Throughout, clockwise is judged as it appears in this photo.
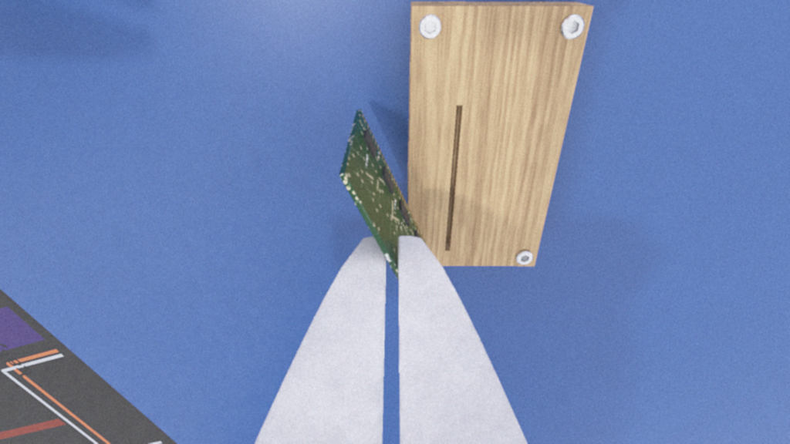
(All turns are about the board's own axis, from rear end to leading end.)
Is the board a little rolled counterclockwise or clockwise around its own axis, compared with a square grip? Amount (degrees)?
24 deg counterclockwise
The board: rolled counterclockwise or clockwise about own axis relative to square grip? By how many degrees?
24 deg counterclockwise
